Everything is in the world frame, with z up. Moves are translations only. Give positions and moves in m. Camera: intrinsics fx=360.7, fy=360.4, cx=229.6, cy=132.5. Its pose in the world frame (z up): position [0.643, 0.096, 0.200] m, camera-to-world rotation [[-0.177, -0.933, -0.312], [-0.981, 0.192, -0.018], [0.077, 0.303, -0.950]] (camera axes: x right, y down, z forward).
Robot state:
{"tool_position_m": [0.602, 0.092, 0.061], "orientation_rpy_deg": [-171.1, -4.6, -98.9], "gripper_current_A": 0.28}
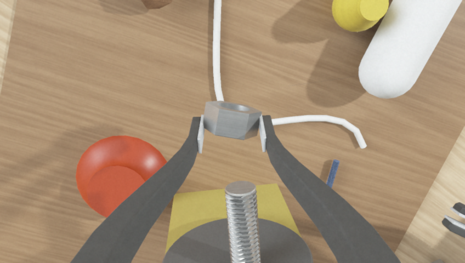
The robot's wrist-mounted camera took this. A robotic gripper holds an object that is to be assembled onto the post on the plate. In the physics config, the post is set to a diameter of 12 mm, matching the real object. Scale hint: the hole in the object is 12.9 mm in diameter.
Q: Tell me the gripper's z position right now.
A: 0.061
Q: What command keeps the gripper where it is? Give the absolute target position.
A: [0.602, 0.092, 0.061]
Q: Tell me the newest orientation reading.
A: [-171.1, -4.6, -98.9]
